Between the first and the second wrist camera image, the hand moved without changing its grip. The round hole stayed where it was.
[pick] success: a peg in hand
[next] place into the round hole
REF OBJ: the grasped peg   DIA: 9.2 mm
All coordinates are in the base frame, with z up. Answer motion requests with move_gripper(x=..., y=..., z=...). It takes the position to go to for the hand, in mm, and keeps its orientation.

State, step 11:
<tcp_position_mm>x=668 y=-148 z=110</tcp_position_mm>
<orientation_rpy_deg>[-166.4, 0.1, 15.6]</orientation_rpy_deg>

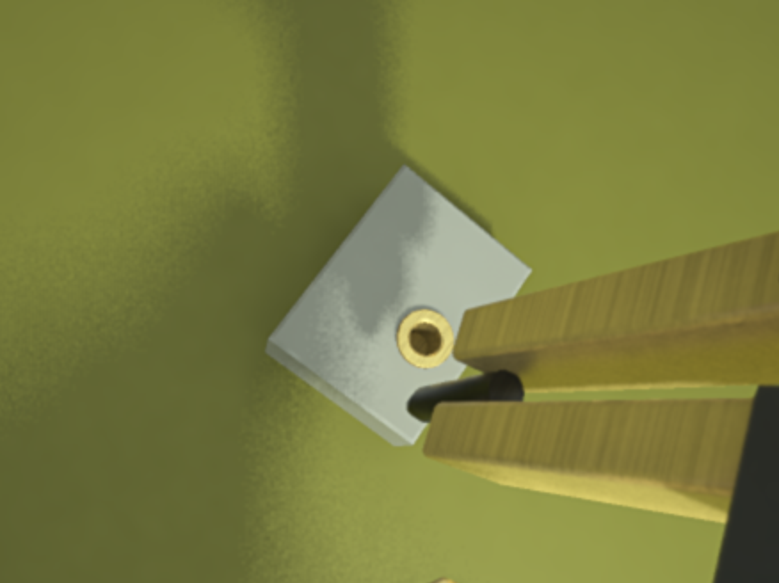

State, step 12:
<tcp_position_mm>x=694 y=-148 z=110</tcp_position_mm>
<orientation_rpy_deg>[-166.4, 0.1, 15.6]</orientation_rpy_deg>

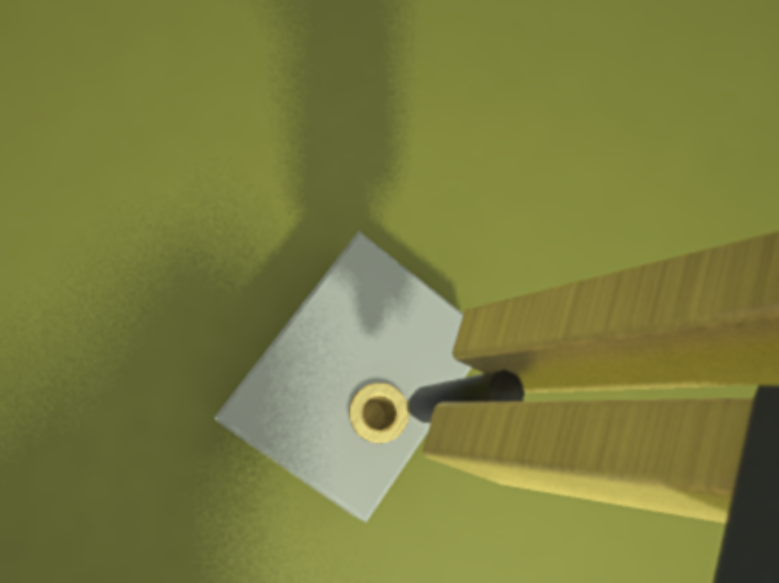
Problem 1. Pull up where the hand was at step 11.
x=668 y=-148 z=110
